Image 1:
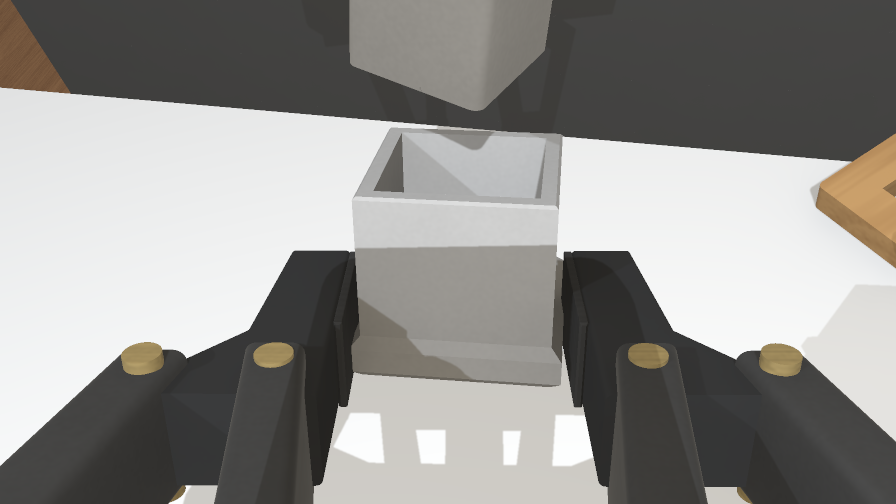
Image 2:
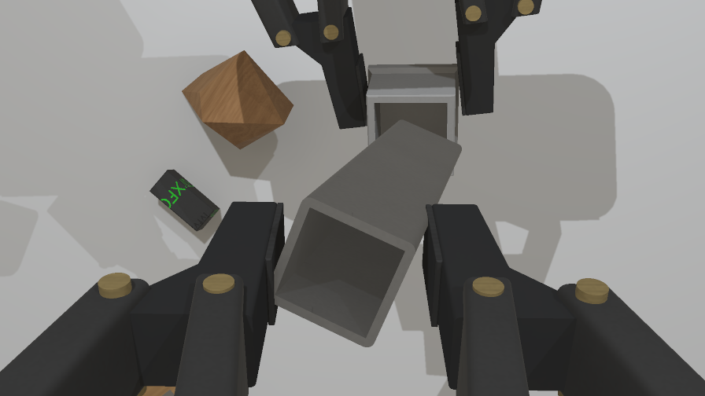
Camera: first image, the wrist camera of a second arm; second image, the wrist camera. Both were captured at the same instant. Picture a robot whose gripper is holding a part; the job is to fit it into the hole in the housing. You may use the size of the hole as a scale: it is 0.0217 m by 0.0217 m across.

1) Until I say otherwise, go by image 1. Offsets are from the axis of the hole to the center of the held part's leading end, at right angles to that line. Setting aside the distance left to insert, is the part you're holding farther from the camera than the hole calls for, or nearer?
Farther

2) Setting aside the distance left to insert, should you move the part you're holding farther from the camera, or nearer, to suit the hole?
Nearer

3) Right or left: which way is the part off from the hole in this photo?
It's off to the left.

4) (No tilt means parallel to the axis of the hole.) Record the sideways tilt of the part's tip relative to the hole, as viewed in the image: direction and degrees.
Left, 4°

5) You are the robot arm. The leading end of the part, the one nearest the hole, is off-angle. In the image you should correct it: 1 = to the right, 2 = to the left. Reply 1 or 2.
1

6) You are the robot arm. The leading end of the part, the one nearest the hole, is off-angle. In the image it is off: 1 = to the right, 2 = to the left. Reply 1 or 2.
2

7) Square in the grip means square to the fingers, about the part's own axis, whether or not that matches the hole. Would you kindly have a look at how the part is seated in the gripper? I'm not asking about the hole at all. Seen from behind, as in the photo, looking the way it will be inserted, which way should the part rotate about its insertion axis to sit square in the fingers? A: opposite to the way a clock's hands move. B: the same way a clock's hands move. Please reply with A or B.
A

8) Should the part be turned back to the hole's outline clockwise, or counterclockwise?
counterclockwise

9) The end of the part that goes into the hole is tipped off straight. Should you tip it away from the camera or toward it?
toward
